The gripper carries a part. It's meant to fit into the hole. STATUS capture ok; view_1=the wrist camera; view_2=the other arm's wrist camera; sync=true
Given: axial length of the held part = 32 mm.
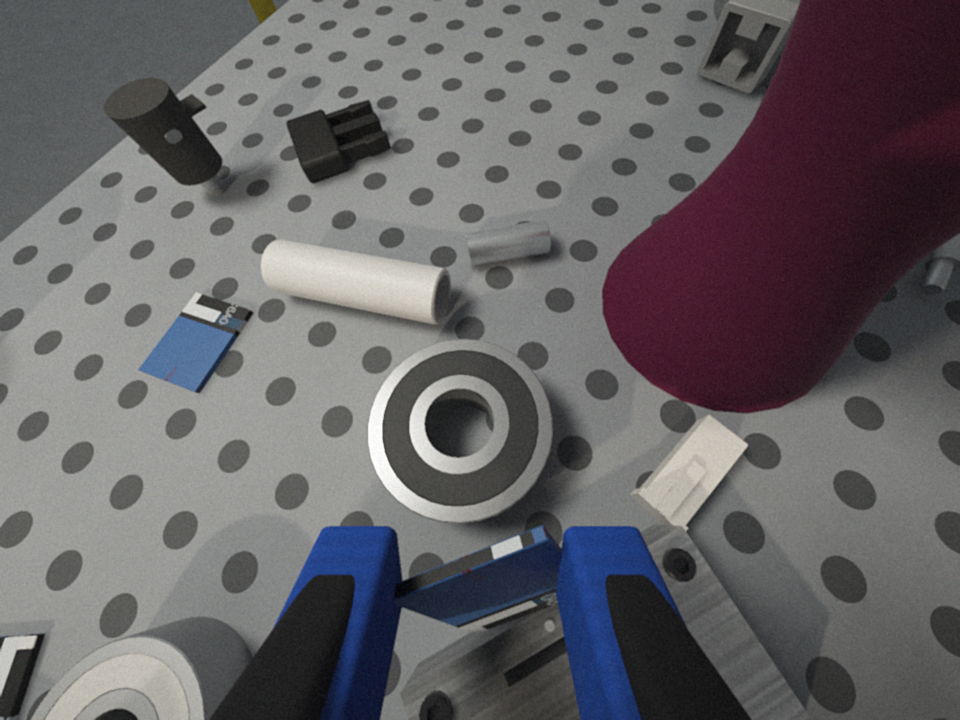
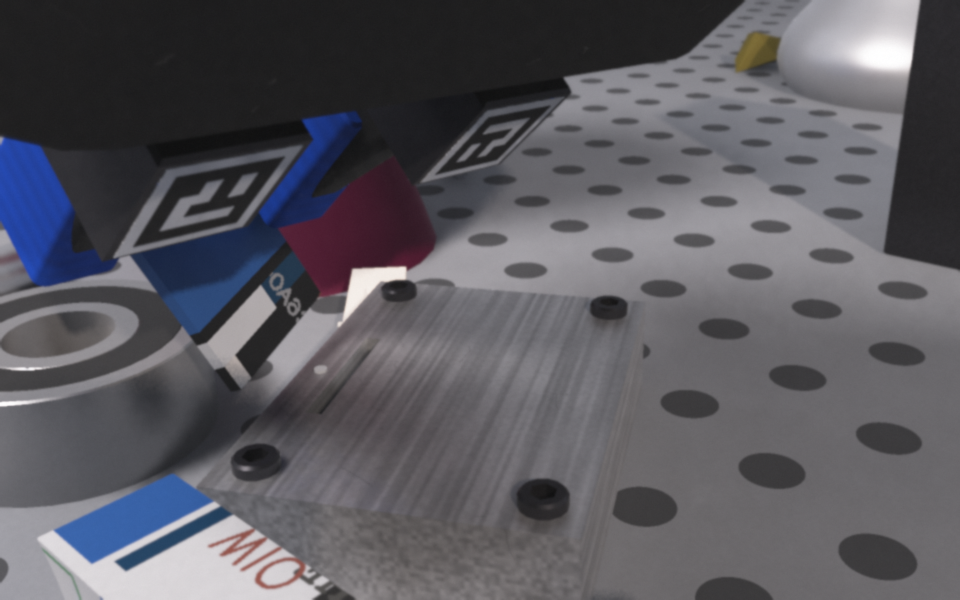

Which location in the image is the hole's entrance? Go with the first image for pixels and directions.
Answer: [559, 647]
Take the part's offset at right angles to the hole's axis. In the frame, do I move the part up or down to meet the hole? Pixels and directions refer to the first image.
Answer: down
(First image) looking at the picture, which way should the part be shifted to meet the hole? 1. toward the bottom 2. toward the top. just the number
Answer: 1
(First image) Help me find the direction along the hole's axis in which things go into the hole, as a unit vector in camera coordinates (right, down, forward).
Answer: [0.07, 0.39, 0.92]
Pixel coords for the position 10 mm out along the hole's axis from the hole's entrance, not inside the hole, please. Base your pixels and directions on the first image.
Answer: [567, 666]
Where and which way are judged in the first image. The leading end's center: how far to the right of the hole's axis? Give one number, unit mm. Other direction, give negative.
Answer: -5.7
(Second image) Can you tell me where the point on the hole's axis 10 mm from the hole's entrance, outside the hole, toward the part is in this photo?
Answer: [340, 312]
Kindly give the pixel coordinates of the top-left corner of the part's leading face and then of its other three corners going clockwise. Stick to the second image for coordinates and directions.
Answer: [312, 297], [321, 294], [241, 390], [231, 392]
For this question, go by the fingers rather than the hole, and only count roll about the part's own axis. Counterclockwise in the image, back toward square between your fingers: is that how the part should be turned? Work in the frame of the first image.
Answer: No
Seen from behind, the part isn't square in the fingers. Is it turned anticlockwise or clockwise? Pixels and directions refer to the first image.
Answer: anticlockwise
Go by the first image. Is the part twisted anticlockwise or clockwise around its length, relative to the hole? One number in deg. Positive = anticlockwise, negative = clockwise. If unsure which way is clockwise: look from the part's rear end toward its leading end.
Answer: -9
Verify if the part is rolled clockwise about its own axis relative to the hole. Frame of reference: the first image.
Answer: Yes
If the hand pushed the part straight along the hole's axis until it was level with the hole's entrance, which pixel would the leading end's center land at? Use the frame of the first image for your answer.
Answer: [529, 601]
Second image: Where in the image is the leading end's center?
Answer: [279, 340]
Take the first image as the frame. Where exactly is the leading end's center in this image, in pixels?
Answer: [530, 607]
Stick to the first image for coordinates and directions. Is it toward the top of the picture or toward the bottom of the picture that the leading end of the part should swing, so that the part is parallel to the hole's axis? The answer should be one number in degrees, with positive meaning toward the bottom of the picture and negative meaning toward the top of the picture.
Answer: -19
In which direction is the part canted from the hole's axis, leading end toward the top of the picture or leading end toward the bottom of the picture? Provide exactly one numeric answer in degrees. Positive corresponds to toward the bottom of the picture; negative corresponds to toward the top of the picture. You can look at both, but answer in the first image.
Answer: 19
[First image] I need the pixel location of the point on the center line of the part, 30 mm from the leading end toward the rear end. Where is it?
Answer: [470, 567]
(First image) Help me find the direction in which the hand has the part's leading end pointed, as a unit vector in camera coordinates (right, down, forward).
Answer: [0.37, 0.64, 0.67]
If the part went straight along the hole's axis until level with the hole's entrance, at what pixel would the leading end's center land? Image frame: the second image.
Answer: [283, 372]
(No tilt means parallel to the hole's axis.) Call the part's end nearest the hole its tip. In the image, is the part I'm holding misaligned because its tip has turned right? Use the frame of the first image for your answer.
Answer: Yes
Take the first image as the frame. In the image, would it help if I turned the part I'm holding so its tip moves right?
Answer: No
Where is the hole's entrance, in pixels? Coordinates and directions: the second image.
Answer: [345, 373]
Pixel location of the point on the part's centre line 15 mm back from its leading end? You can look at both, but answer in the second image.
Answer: [221, 258]
